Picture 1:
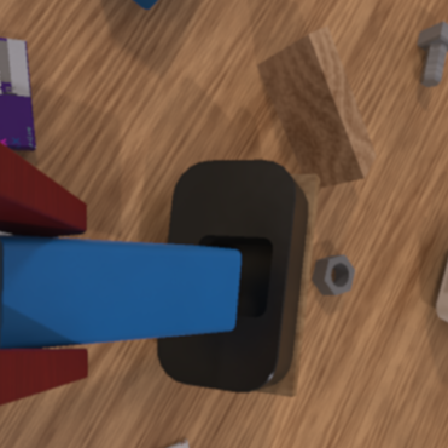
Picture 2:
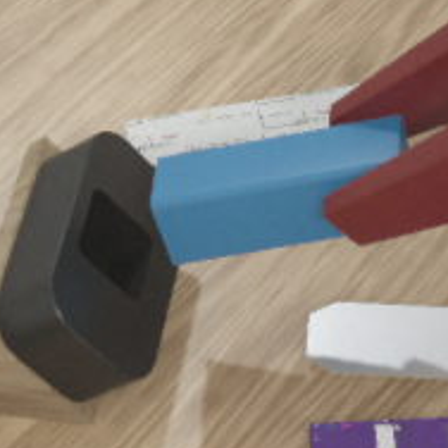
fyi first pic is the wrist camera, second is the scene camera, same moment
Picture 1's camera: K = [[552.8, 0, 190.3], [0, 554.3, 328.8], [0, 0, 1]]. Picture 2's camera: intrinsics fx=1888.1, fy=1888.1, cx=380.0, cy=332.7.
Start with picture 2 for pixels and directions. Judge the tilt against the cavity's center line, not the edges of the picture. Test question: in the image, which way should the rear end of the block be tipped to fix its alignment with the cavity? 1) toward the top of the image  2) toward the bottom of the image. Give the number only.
1
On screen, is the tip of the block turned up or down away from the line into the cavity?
up
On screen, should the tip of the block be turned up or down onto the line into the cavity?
down
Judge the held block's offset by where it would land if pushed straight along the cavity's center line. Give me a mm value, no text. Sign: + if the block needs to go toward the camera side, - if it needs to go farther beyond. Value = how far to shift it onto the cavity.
4.9
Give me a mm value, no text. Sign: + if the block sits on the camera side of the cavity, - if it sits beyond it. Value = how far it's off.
-4.9
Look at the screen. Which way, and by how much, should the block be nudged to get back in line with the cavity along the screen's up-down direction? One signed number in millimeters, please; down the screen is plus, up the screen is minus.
+2.5 mm
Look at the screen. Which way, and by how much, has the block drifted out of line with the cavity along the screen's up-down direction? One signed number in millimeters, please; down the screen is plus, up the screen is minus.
-2.5 mm
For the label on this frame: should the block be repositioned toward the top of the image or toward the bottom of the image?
Bottom
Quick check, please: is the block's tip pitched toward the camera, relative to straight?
Yes
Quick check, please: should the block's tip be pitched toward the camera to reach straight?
No
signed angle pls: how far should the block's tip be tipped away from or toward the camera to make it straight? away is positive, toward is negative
+20°
